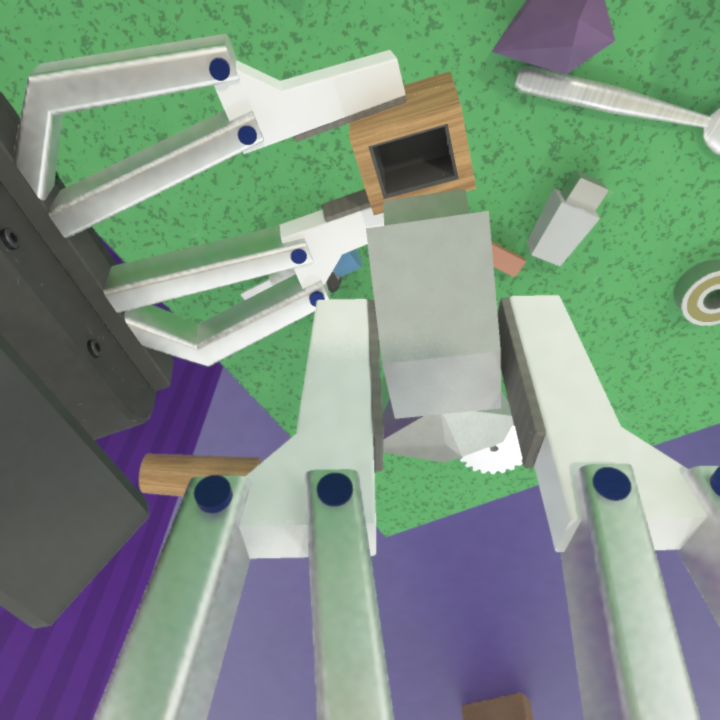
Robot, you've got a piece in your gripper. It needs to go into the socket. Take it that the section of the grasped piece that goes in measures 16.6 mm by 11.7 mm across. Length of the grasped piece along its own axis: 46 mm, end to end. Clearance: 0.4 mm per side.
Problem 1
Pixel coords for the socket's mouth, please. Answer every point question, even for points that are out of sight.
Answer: (414, 163)
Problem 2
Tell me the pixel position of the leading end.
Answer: (426, 217)
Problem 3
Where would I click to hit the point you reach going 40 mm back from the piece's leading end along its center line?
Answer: (441, 361)
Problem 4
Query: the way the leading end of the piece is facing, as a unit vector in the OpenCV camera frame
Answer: [0.01, -0.76, 0.66]
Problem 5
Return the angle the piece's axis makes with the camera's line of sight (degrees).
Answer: 36°
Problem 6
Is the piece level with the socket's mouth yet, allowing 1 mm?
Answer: No
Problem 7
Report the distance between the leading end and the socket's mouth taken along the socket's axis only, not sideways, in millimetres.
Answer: 24.5 mm
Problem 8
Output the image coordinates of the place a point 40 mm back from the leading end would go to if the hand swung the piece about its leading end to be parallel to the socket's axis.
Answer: (443, 338)
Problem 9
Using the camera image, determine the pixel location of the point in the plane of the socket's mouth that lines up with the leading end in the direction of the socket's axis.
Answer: (419, 167)
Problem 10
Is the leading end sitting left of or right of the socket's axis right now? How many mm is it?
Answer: Right, 1.1 mm
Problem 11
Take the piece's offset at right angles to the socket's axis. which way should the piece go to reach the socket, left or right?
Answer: left
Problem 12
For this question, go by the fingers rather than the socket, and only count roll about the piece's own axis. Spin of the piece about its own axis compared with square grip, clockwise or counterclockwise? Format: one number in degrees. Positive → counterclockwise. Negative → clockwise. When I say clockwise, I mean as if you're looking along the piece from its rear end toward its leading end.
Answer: 10
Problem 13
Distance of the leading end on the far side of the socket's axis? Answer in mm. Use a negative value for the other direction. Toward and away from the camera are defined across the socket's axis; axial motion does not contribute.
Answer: 1.4
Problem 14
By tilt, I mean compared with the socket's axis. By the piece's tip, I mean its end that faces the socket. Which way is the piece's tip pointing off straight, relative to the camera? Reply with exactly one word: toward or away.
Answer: toward
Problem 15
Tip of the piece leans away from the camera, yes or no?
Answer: No
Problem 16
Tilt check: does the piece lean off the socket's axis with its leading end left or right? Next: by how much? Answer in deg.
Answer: Right, 1°
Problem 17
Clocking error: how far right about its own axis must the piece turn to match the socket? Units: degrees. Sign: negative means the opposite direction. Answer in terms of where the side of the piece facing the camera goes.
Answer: -7
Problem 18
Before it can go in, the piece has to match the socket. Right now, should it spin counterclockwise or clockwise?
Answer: counterclockwise
